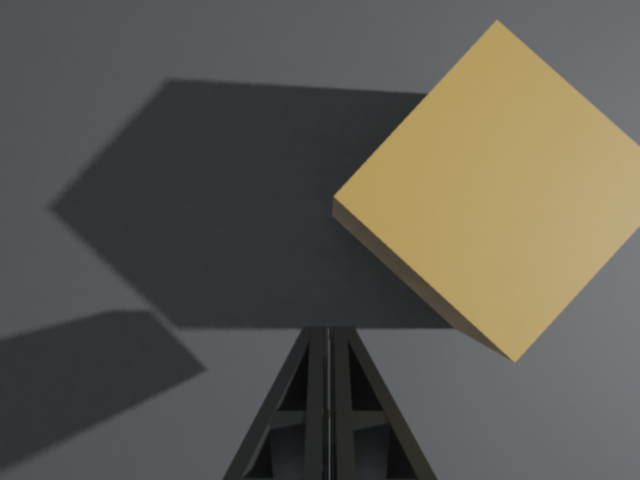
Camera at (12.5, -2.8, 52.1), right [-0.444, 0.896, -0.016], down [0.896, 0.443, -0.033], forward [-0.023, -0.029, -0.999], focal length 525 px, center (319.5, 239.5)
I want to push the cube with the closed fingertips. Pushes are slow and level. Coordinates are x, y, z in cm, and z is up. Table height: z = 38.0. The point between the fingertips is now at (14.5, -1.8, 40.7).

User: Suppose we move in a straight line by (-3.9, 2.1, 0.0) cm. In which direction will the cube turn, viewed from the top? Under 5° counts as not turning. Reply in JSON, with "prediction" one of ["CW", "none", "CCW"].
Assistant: {"prediction": "CCW"}
